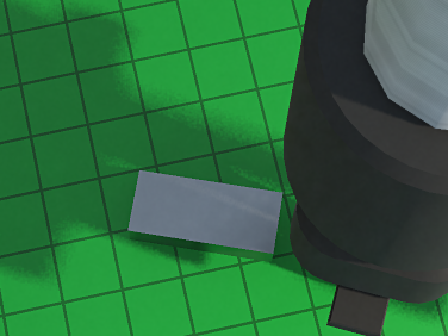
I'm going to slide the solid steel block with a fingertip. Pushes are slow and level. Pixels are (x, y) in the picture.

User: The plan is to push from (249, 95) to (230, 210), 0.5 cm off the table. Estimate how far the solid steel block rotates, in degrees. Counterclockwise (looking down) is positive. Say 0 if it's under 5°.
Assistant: -31
